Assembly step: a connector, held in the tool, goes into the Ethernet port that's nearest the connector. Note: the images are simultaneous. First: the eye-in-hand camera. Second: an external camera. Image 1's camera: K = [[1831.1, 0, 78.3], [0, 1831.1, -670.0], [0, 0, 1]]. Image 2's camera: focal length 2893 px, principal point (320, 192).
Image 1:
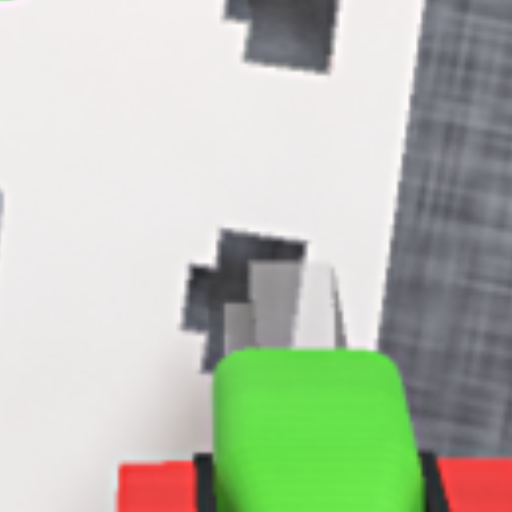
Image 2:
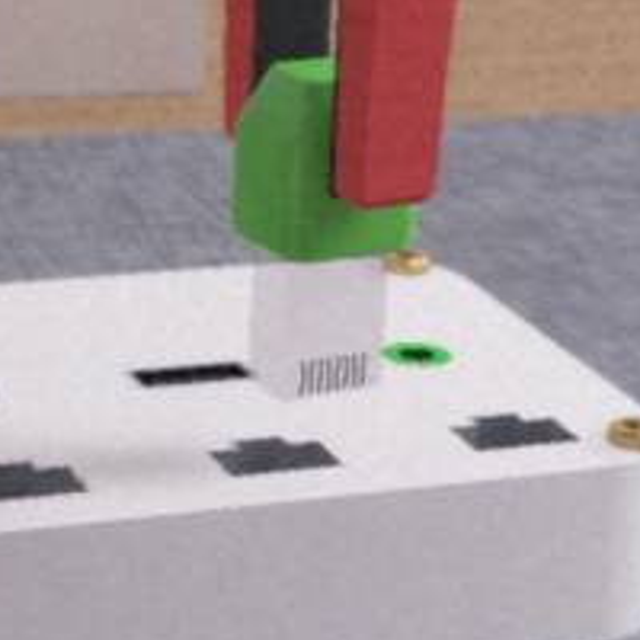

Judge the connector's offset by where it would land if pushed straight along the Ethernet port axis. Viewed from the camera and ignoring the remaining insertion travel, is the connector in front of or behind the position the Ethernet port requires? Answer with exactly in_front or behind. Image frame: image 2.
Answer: in_front
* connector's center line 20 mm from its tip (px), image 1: (313, 493)
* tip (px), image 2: (314, 385)
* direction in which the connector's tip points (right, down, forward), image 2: [-0.05, 0.96, 0.27]
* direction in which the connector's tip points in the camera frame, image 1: [0.05, -0.01, 1.00]
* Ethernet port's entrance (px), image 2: (275, 459)

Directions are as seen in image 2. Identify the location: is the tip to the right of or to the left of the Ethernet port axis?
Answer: right

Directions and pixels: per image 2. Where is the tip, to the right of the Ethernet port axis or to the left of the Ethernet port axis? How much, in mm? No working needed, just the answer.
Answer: right, 4 mm
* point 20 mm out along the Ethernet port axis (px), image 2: (285, 269)
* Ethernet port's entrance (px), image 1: (253, 306)
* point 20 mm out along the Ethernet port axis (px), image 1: (270, 454)
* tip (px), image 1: (293, 333)
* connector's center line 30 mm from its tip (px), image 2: (328, 91)

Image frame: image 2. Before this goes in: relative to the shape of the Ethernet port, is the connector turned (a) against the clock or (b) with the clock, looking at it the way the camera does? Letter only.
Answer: a

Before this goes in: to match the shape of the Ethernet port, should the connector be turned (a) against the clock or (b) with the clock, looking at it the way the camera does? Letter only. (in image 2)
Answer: b
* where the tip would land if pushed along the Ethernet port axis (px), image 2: (310, 464)
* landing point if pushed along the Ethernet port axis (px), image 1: (284, 277)
